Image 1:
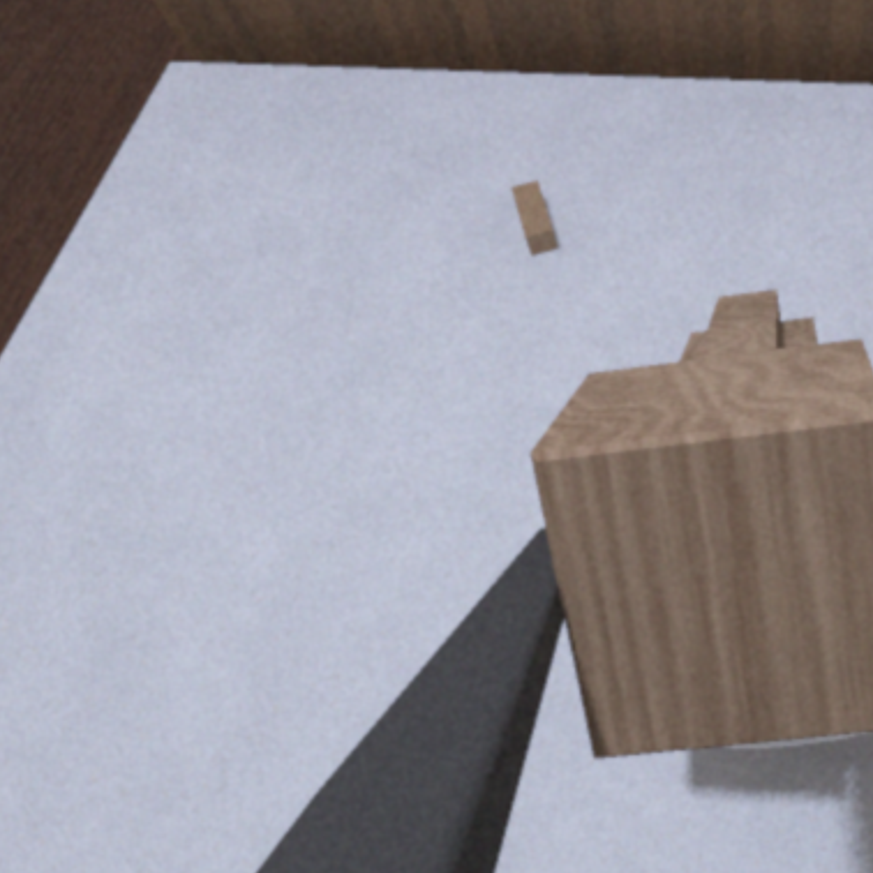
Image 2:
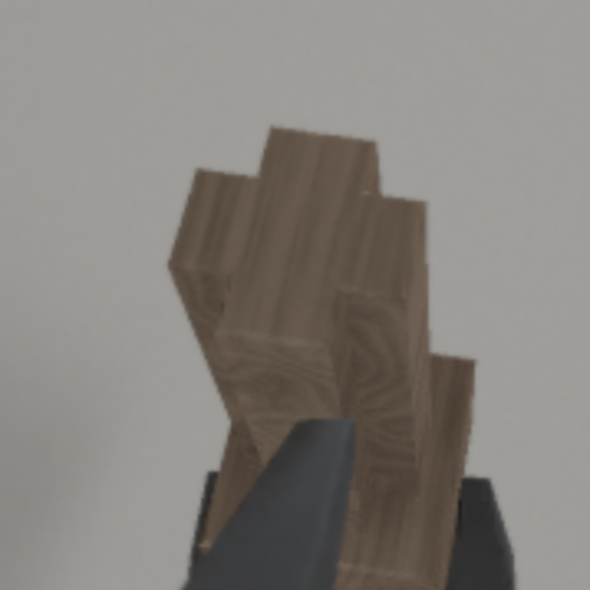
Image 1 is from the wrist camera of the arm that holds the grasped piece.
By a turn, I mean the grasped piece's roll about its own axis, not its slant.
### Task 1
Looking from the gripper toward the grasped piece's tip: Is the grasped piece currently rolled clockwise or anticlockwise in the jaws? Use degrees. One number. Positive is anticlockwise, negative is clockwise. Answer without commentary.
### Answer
8.2
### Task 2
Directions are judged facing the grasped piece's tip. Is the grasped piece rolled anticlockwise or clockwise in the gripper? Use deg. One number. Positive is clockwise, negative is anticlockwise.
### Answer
8.2
